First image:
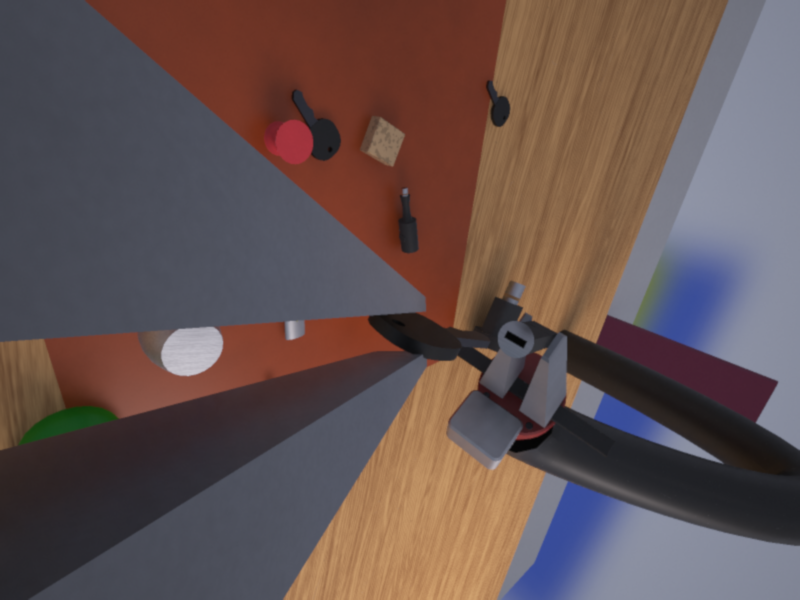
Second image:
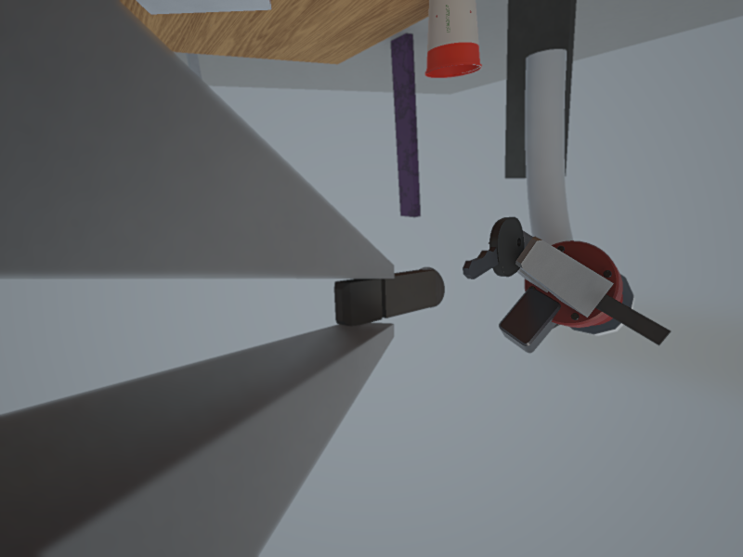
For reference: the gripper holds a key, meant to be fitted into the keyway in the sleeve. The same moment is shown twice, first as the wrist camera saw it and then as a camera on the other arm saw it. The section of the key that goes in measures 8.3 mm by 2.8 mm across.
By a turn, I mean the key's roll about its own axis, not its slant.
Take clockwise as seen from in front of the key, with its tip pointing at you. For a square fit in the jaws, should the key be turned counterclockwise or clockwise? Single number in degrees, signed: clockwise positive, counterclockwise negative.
+27.4

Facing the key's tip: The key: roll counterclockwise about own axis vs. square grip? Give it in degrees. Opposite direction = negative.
+27.4

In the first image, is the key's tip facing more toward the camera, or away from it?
away

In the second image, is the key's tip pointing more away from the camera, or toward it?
toward
